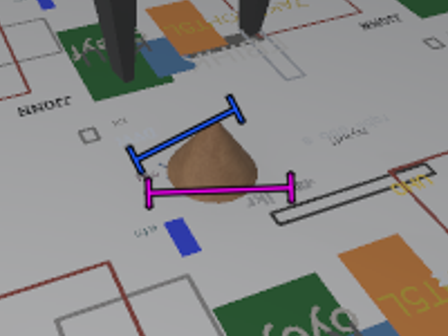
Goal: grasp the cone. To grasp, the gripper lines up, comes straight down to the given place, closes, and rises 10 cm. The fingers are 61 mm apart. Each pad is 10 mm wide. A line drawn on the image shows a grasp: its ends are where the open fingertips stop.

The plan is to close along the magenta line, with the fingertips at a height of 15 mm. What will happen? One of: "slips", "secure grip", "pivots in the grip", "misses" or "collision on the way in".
misses
